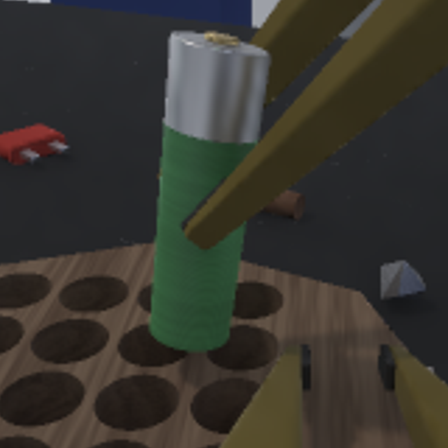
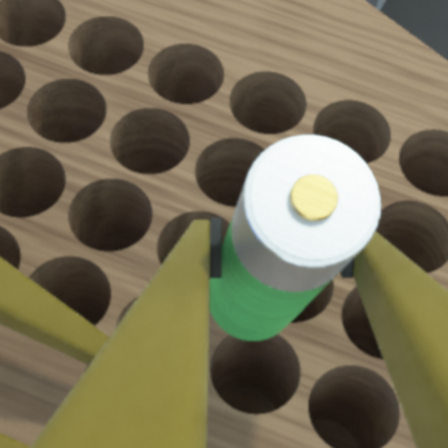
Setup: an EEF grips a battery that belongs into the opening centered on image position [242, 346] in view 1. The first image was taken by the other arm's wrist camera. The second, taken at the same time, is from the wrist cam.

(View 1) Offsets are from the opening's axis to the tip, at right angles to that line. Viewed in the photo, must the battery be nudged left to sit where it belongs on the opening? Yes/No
No
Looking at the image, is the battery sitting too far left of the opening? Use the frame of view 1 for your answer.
Yes
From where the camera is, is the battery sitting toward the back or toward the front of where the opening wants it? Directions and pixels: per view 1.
front
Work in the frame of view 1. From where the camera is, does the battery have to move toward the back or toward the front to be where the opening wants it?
back
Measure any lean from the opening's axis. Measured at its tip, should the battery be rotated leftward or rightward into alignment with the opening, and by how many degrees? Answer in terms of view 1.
Rightward, 10°
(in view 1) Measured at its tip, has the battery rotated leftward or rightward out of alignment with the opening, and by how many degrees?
Leftward, 10°
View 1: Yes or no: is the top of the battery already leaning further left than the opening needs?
no
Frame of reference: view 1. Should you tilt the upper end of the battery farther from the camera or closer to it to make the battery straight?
closer
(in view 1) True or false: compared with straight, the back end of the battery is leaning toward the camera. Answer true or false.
false
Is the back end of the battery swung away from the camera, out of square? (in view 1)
Yes
